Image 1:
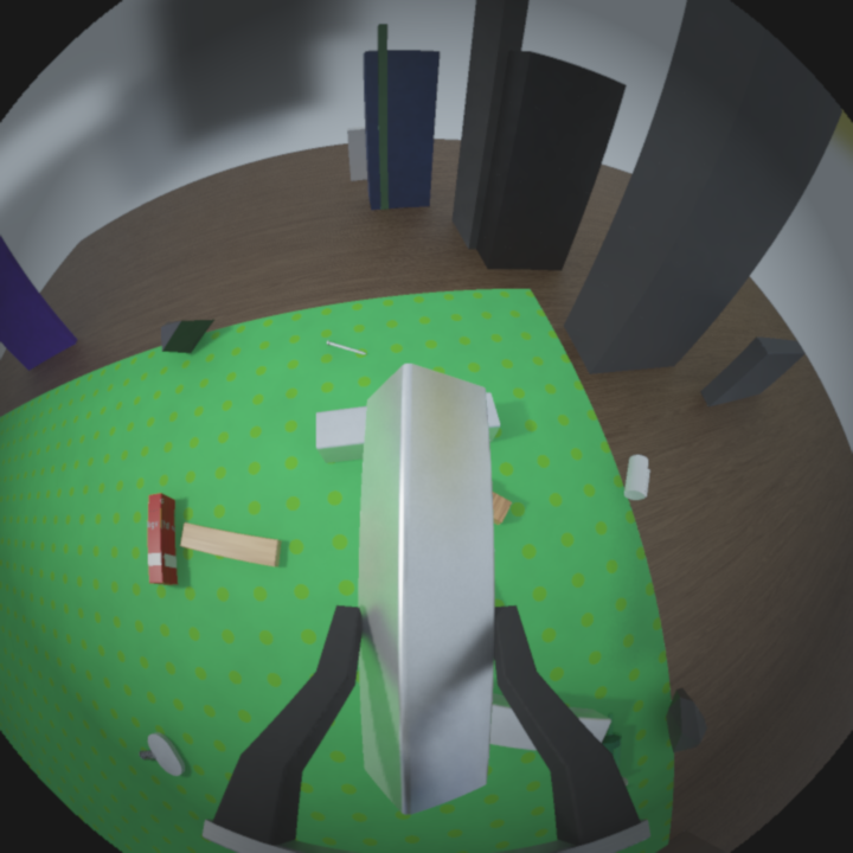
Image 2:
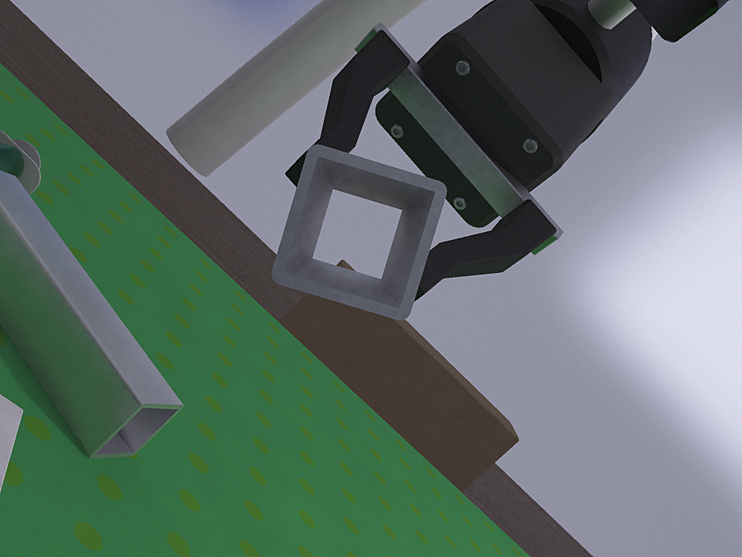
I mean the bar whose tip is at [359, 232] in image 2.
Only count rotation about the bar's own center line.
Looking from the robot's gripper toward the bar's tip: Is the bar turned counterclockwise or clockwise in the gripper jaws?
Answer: clockwise
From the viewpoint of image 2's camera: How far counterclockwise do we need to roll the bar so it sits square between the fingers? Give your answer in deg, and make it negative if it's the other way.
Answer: -32
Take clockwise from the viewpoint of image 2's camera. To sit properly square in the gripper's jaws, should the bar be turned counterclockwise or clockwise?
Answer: clockwise
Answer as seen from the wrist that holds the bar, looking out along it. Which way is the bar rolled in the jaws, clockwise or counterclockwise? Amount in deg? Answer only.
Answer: clockwise, 32°
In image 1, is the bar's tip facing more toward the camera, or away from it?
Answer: away
